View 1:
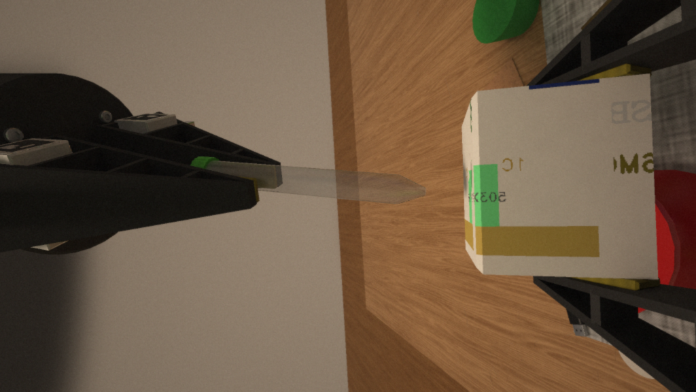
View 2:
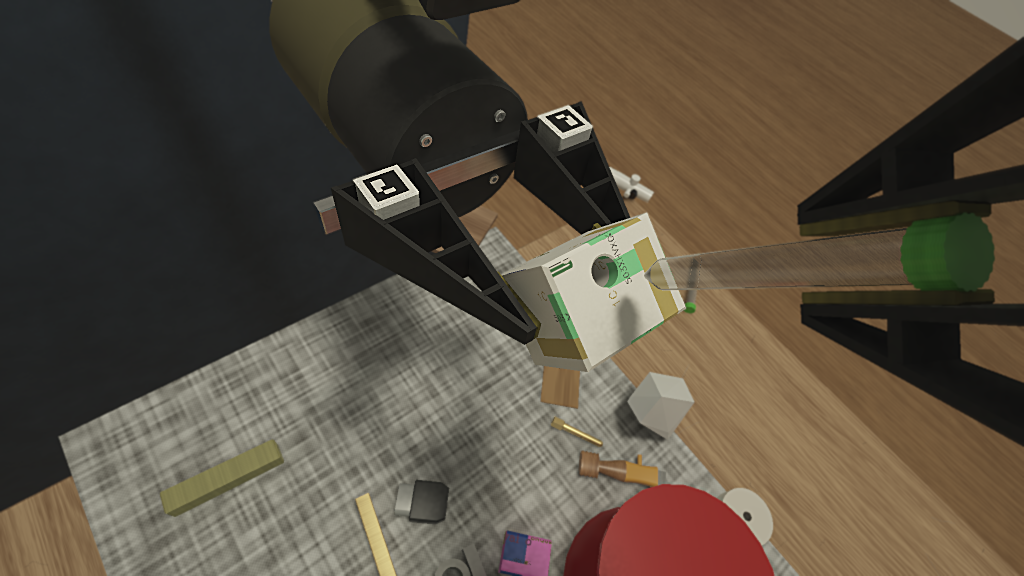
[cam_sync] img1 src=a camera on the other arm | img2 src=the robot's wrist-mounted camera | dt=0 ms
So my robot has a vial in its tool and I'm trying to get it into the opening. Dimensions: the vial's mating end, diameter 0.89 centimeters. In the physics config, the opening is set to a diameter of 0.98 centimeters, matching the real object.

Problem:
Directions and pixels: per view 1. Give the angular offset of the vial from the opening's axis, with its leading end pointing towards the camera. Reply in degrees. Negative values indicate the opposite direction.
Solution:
1
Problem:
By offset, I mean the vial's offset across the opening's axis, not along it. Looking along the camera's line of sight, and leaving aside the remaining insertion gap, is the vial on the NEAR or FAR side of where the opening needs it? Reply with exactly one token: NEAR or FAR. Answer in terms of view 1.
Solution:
FAR
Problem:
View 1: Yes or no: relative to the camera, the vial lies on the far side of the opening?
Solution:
Yes
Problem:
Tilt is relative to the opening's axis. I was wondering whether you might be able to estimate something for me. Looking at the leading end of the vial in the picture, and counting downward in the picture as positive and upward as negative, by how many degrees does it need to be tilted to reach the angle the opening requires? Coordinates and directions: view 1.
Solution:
-7°
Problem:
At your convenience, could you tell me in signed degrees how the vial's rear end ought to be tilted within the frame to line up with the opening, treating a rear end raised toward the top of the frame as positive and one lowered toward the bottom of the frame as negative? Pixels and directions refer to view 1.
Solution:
-7°
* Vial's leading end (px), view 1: [425, 191]
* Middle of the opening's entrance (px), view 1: [469, 174]
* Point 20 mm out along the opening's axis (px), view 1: [395, 177]
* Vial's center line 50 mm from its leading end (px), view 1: [271, 178]
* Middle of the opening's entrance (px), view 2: [606, 271]
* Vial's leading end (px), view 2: [647, 275]
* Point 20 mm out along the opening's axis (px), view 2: [649, 263]
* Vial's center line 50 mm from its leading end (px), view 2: [796, 264]
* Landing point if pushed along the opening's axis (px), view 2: [622, 279]
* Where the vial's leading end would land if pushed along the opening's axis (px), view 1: [468, 190]
